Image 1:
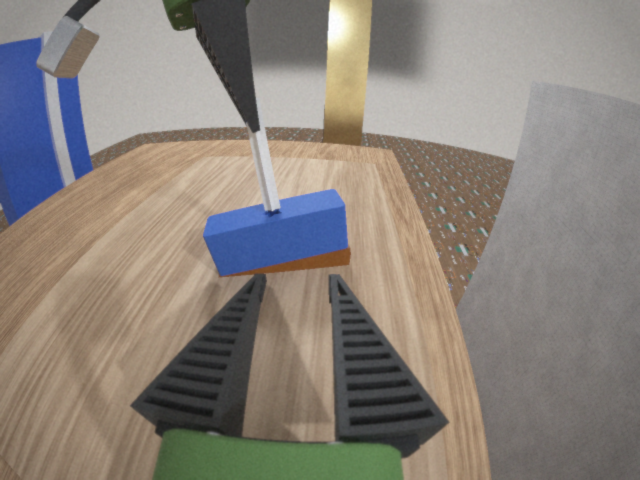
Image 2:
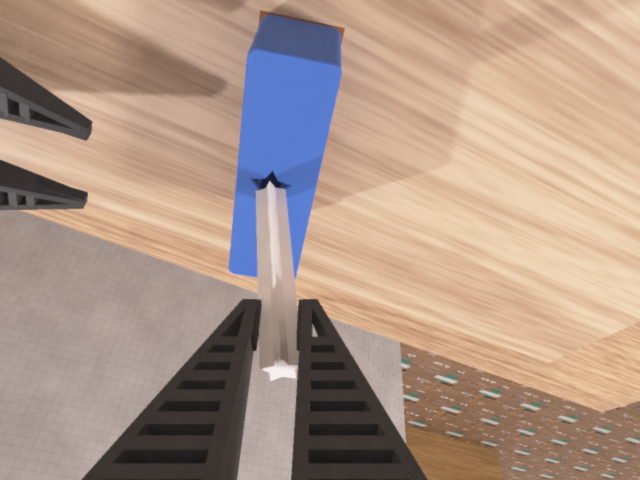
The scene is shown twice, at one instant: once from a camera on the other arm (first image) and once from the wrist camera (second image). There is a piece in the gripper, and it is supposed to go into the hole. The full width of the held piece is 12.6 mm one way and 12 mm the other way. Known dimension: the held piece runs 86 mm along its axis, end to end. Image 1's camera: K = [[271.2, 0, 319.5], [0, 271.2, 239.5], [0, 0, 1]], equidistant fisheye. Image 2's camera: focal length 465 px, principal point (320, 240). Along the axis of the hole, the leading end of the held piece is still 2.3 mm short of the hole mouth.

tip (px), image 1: (273, 208)
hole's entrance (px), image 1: (272, 211)
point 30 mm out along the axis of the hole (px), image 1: (264, 177)
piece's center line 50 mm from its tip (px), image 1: (260, 146)
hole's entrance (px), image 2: (270, 187)
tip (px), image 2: (270, 193)
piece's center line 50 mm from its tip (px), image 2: (276, 279)
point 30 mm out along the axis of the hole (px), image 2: (261, 232)
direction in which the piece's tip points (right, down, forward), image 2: [-0.11, -0.68, 0.73]
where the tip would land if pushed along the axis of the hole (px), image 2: (271, 190)
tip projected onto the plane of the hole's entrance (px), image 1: (273, 211)
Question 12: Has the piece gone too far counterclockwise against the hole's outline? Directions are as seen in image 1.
Yes
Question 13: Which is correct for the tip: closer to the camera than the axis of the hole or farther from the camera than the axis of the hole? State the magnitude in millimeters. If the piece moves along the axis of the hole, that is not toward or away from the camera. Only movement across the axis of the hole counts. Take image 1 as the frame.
farther, 0.7 mm
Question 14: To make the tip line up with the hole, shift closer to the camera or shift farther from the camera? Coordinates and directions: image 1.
closer
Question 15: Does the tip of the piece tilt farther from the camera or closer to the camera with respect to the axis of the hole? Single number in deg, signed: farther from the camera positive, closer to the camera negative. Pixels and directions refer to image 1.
-8
